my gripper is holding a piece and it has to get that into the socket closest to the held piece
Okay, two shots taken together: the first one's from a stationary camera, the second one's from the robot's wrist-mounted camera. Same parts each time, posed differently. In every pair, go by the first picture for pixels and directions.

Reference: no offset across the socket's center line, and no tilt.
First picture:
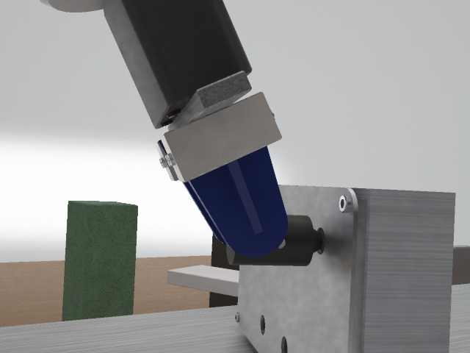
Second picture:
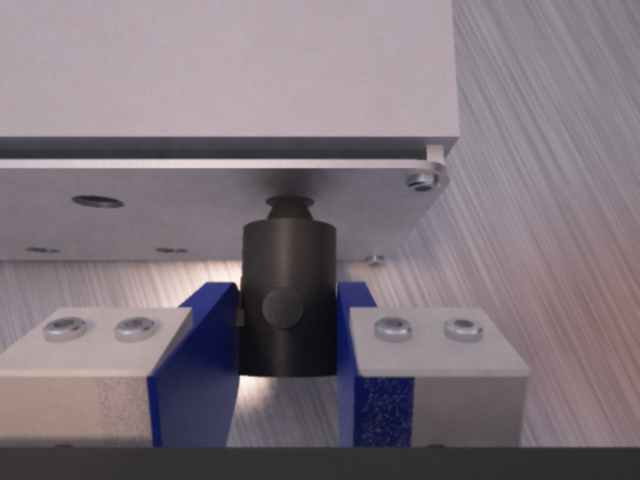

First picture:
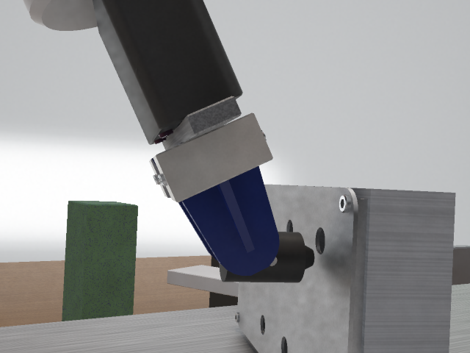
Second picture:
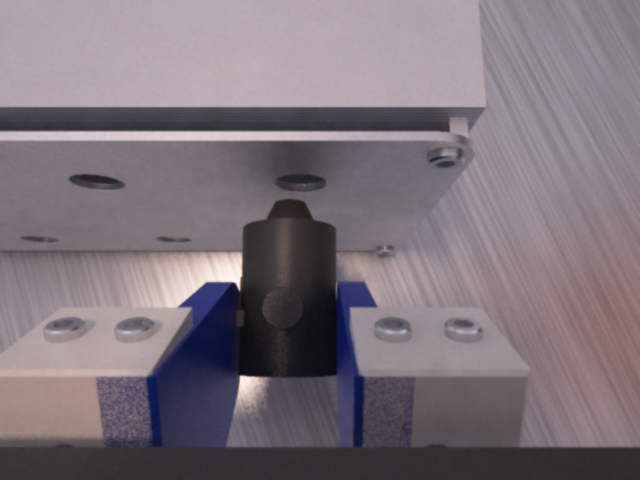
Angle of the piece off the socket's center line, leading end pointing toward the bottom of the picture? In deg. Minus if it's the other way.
0
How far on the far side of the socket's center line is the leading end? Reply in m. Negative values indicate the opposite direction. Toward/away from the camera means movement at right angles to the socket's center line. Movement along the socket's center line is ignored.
0.0033
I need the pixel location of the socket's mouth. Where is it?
[320, 241]
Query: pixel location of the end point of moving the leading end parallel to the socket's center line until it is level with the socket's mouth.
[317, 257]
